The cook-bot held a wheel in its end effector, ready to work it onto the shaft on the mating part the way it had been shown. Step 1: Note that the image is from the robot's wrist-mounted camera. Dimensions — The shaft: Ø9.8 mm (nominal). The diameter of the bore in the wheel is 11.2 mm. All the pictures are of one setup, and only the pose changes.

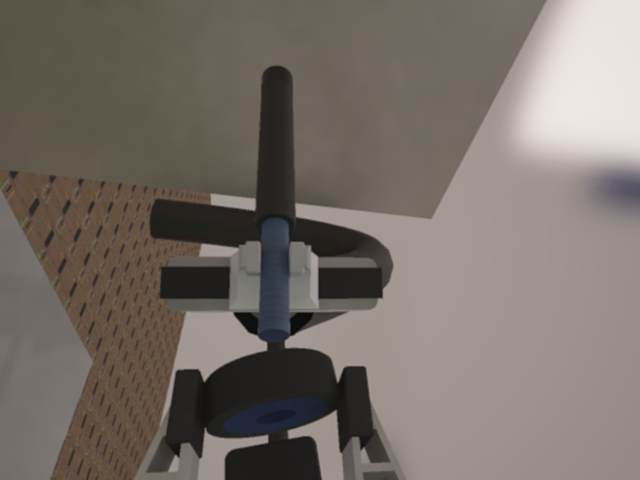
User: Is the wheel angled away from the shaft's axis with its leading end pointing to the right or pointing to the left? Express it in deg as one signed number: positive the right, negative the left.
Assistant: -9
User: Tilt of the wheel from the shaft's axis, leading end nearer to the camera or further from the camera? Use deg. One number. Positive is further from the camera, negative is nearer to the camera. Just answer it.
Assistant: 0
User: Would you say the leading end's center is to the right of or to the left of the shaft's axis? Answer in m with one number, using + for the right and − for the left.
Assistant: -0.0012
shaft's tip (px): (274, 336)
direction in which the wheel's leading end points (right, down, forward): [-0.22, -0.79, 0.58]

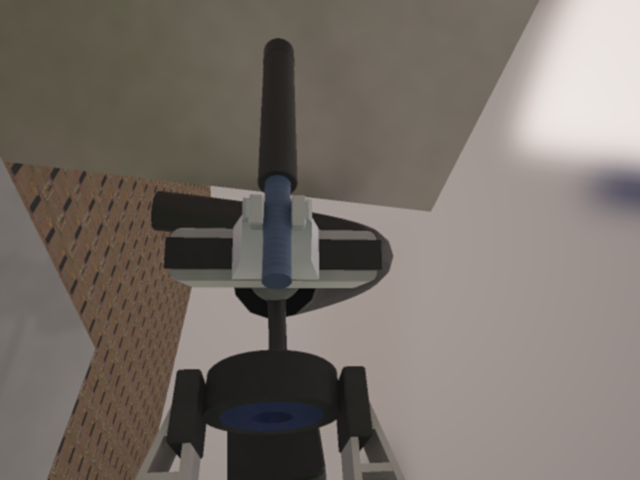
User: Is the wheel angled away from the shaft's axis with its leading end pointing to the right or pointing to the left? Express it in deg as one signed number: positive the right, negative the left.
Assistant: 0
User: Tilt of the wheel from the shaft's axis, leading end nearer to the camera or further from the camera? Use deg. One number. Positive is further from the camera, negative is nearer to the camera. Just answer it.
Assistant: 0
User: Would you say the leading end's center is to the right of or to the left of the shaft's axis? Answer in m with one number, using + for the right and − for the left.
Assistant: -0.0008
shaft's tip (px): (276, 281)
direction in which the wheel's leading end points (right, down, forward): [-0.05, -0.79, 0.61]

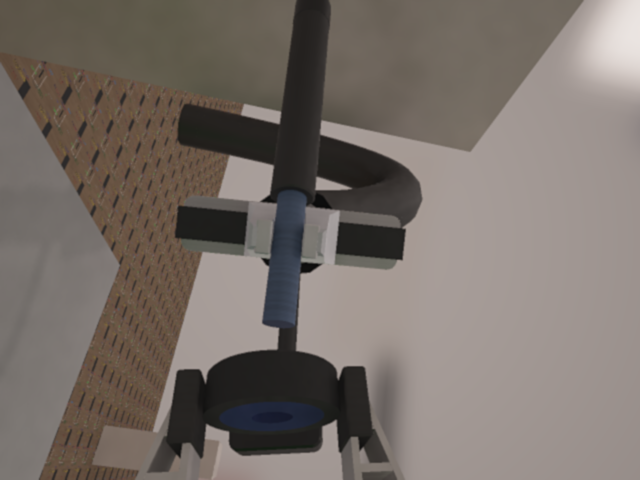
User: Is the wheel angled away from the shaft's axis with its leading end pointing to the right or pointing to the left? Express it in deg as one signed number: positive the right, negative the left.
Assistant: -5
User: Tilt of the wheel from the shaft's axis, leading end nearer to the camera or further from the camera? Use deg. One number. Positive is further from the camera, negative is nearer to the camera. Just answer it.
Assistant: 13
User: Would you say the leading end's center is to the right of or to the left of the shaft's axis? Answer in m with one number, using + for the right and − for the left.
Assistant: 0.0001
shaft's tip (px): (278, 324)
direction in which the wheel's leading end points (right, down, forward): [-0.05, -0.79, 0.61]

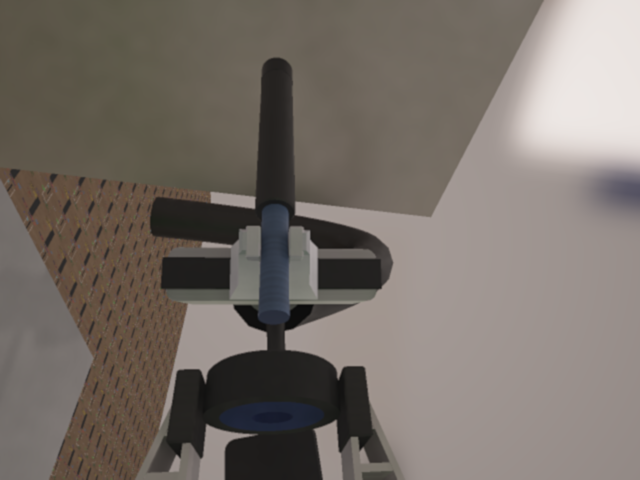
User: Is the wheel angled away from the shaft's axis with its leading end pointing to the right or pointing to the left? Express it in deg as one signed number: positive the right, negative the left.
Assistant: 0
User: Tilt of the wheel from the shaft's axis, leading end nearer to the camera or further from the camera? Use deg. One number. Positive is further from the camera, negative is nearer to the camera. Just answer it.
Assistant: 0
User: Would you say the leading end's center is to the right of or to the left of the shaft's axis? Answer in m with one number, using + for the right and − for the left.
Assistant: 0.0000
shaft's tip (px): (273, 317)
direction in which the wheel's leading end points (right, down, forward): [-0.05, -0.79, 0.61]

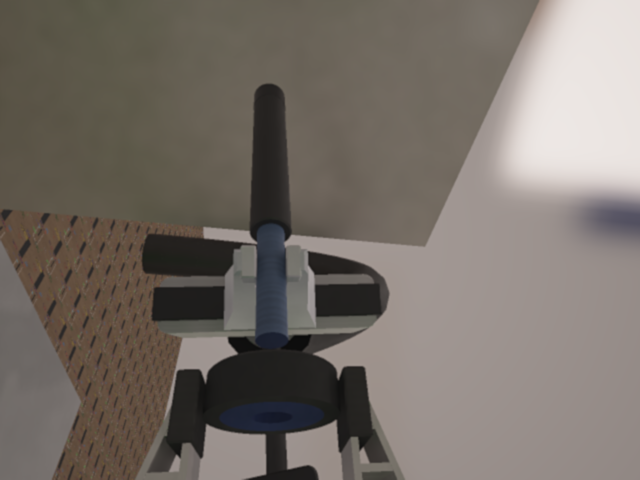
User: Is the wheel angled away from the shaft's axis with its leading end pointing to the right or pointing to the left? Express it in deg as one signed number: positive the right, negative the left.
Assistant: 1
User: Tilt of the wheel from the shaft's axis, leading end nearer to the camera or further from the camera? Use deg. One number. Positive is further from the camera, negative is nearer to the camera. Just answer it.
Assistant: -5
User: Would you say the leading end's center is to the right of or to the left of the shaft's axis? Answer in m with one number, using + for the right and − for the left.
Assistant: 0.0003
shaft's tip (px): (271, 340)
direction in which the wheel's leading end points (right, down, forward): [-0.05, -0.79, 0.61]
